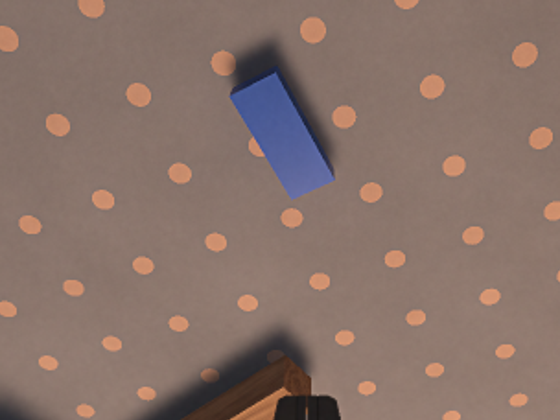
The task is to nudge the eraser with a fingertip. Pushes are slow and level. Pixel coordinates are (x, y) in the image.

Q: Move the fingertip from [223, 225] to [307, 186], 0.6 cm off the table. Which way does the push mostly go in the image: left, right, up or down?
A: right

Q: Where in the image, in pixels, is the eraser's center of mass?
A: [284, 134]

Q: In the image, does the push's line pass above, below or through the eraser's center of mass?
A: Below it

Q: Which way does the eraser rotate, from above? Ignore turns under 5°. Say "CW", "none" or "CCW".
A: CCW
